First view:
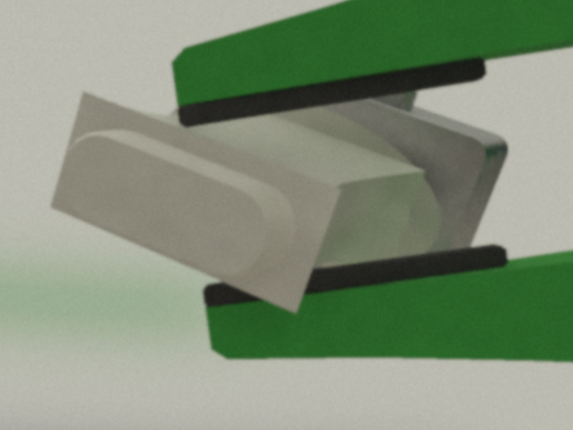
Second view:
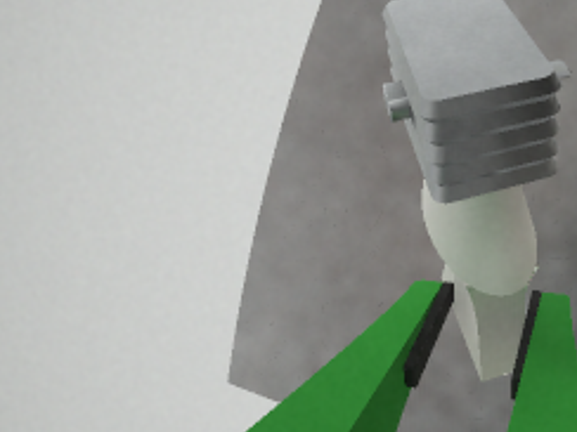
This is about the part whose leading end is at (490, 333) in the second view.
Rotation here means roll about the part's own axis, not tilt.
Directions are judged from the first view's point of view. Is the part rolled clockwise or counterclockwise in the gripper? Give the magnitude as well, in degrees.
Clockwise, 28°
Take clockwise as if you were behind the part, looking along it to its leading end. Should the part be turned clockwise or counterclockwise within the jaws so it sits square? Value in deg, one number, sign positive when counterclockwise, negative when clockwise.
-28
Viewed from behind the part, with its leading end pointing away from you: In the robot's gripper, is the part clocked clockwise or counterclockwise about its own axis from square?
Counterclockwise
